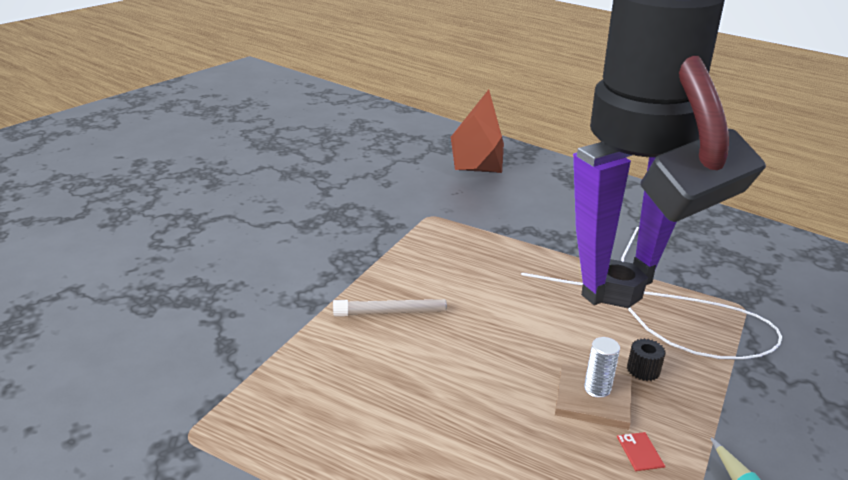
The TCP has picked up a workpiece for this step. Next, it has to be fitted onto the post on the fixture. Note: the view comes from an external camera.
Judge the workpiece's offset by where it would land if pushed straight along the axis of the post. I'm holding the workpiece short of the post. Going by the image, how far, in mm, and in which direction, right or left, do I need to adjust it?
1 mm, right
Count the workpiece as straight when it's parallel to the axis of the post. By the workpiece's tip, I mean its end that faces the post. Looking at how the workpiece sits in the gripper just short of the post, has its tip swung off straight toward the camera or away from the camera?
Its tip has swung 3° toward the camera.
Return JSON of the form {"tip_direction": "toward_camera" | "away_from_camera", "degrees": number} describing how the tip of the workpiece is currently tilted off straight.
{"tip_direction": "toward_camera", "degrees": 3}
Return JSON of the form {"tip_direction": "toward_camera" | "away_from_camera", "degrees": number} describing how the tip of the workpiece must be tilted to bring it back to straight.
{"tip_direction": "away_from_camera", "degrees": 3}
